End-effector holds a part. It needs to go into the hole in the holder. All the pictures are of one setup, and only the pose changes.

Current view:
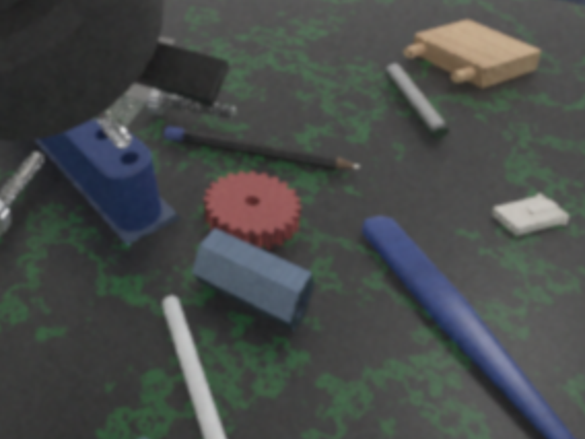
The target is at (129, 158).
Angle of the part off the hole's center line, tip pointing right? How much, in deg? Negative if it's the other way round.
9
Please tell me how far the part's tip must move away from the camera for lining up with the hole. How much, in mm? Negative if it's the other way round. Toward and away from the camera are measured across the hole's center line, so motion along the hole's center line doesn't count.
1.4
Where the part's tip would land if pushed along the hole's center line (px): (127, 160)

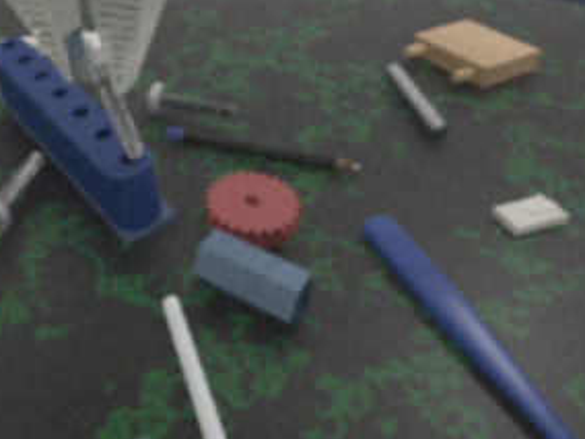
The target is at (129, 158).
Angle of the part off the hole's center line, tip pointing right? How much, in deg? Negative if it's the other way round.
10
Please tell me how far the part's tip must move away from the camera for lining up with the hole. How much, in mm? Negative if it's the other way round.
2.9
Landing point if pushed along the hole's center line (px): (138, 160)

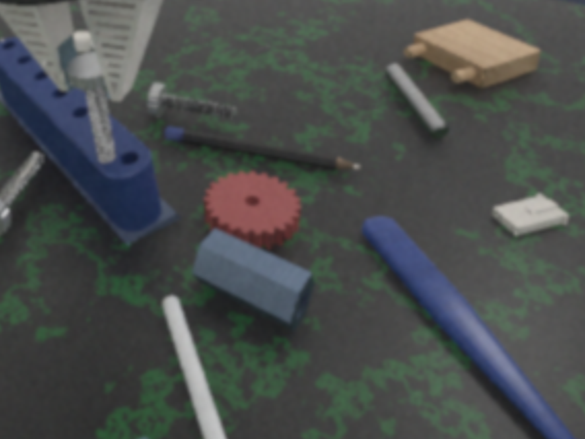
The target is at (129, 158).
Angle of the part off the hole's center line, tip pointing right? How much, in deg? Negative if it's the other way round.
-3
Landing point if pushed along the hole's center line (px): (108, 161)

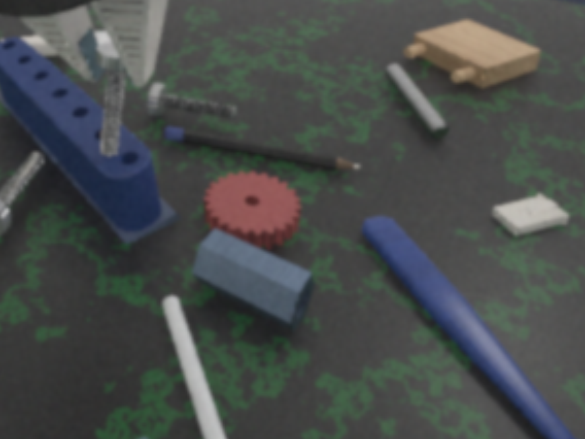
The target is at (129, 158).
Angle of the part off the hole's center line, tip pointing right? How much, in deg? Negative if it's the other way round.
-16
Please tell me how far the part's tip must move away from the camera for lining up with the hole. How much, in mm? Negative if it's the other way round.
-6.4
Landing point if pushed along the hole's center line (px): (109, 153)

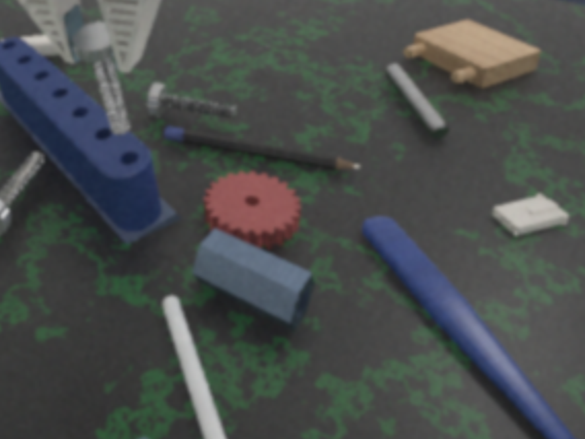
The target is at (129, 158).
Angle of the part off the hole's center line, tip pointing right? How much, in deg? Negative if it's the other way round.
2
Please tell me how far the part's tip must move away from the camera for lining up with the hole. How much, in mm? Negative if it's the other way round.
1.3
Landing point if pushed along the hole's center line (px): (128, 160)

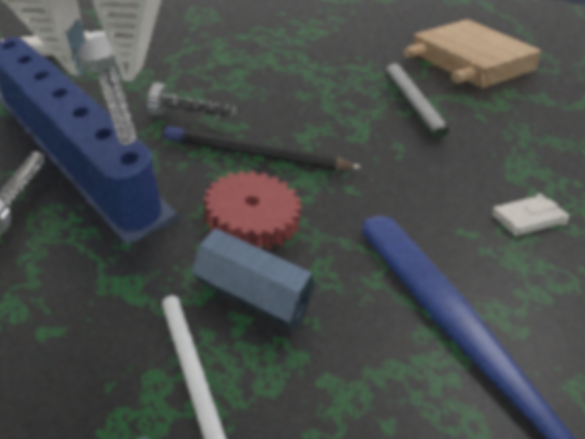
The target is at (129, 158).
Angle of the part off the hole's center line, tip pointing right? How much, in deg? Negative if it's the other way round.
4
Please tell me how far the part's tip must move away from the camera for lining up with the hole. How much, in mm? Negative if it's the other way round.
-4.1
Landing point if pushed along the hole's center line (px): (130, 151)

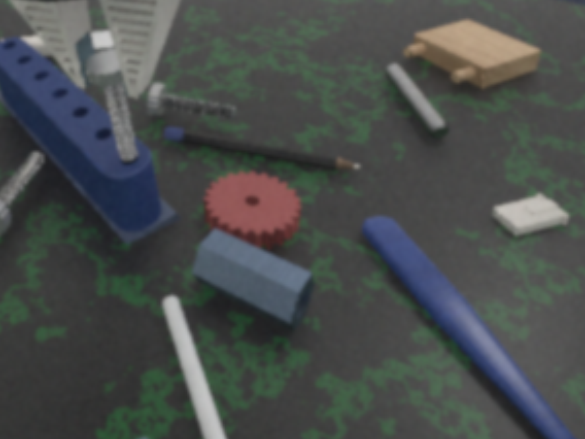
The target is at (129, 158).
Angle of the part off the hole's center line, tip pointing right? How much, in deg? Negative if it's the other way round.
0
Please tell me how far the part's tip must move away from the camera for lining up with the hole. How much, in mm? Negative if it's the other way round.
0.0
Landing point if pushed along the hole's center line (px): (129, 158)
